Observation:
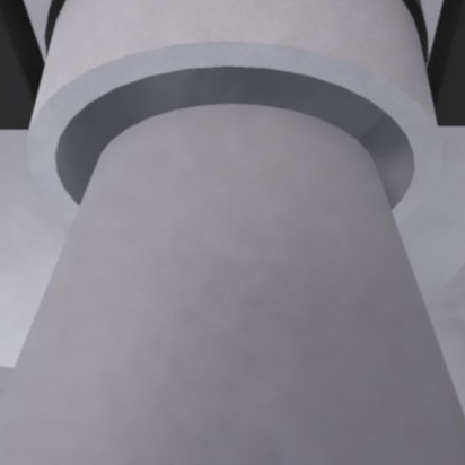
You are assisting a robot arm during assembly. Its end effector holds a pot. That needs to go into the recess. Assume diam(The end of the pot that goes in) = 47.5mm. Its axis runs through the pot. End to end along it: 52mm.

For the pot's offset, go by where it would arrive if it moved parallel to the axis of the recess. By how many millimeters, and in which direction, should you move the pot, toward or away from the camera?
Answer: 1.4 mm toward the camera
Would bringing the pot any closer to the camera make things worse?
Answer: No
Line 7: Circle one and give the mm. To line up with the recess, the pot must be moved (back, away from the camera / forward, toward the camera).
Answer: Forward, toward the camera, 1.4 mm
